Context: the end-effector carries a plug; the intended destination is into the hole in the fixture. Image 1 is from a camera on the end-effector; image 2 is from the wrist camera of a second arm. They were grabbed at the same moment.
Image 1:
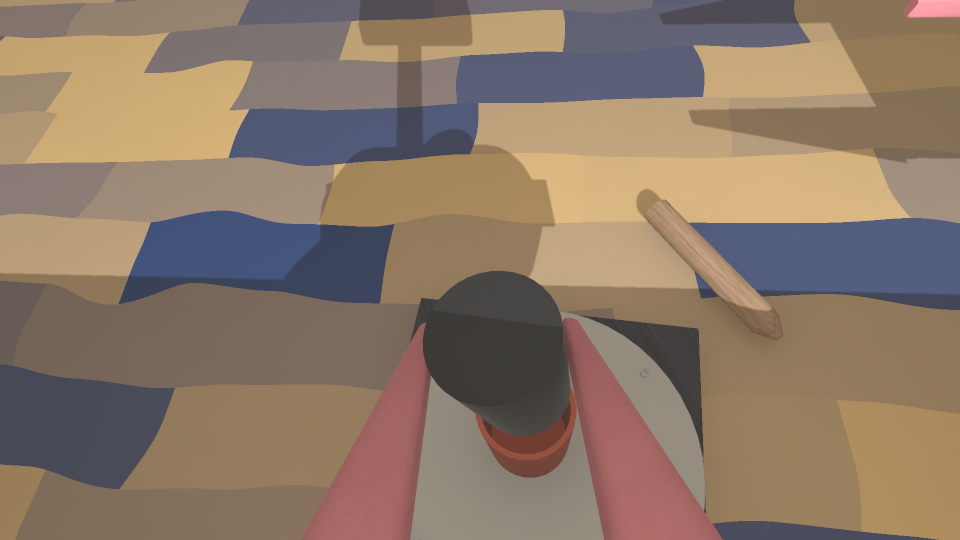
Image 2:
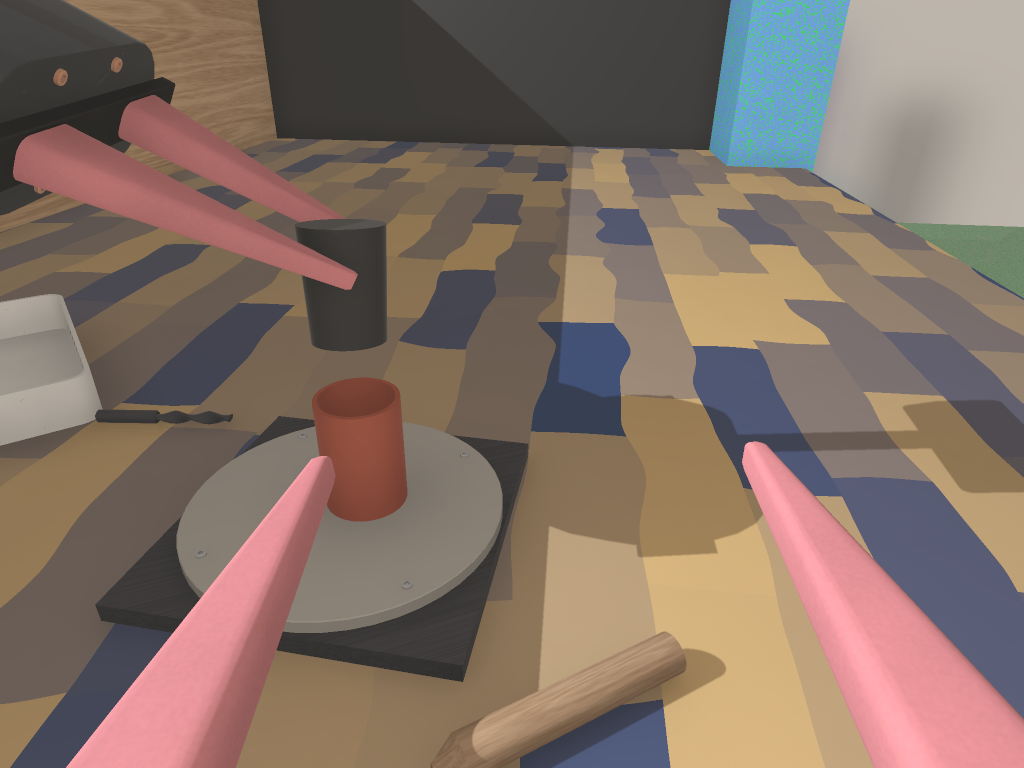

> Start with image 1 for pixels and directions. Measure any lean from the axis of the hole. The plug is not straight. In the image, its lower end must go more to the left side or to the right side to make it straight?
left

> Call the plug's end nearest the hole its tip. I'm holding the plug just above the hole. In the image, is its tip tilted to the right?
Yes
